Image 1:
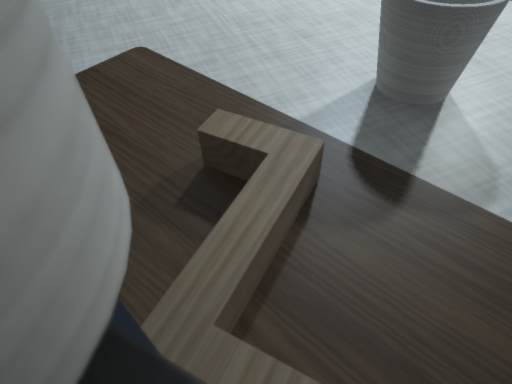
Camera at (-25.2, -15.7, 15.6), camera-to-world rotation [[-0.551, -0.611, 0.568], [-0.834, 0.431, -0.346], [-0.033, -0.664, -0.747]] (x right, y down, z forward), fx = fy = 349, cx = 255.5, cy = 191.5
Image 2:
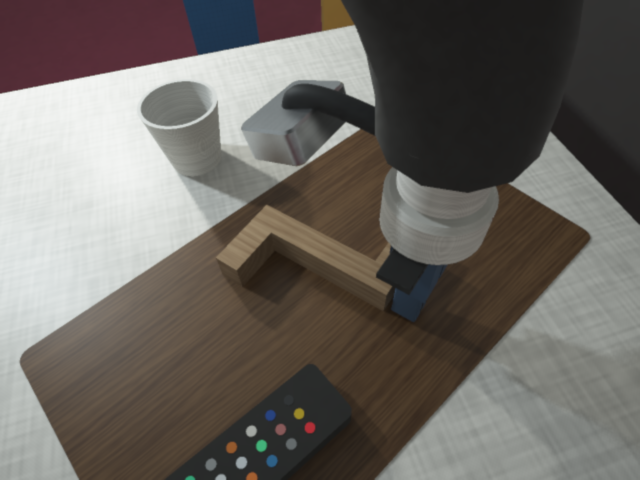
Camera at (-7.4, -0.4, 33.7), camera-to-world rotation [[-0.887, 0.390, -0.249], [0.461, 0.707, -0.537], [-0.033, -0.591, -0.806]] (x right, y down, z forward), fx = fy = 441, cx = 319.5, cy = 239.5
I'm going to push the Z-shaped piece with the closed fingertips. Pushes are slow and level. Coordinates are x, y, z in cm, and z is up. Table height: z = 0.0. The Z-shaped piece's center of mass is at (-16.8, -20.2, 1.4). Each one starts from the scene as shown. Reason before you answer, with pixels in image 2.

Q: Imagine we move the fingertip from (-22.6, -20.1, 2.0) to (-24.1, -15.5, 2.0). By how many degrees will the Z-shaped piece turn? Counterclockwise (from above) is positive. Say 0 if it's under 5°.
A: Center of mass: (322, 255)
Path: (379, 227) to (423, 257)
Looking along the push, its line passes 5.5 cm left of the center of mass.
Pushing on the left turns it clockwise.
Answer: -15

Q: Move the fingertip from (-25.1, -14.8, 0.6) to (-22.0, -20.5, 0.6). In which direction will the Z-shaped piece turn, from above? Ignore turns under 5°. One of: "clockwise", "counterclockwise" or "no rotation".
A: Center of mass: (322, 255)
Path: (435, 267) to (370, 235)
Looking along the push, its line passes 4.7 cm right of the center of mass.
Pushing on the right turns it counterclockwise.
Answer: counterclockwise

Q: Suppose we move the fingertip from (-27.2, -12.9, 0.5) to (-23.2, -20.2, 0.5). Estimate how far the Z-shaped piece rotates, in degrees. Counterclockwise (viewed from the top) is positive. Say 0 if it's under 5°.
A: Center of mass: (322, 255)
Path: (467, 274) to (383, 233)
Looking along the push, its line passes 5.7 cm right of the center of mass.
Pushing on the right turns it counterclockwise.
Answer: 16

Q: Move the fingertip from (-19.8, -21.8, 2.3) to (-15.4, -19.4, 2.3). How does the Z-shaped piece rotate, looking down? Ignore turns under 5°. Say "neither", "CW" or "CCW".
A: Center of mass: (322, 255)
Path: (343, 223) to (311, 263)
The line of the push goes through the center of mass.
That leaves almost no lever to turn it.
Answer: neither

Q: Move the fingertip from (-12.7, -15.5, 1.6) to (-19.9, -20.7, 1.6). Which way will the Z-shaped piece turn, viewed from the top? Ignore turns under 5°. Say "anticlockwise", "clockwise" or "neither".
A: Center of mass: (322, 255)
Path: (304, 317) to (350, 237)
Looking along the push, its line passes 1.5 cm right of the center of mass.
Pushing on the right turns it counterclockwise.
Answer: anticlockwise

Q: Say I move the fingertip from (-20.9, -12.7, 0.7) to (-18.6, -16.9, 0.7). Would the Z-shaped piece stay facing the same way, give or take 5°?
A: Center of mass: (322, 255)
Path: (408, 306) to (359, 279)
The line of the push goes through the center of mass.
That leaves almost no lever to turn it.
Answer: Yes

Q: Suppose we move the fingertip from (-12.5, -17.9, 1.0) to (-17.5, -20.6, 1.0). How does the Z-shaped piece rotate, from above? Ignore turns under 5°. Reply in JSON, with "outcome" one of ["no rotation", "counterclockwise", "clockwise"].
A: Center of mass: (322, 255)
Path: (289, 298) to (327, 251)
The line of the push goes through the center of mass.
That leaves almost no lever to turn it.
Answer: {"outcome": "no rotation"}
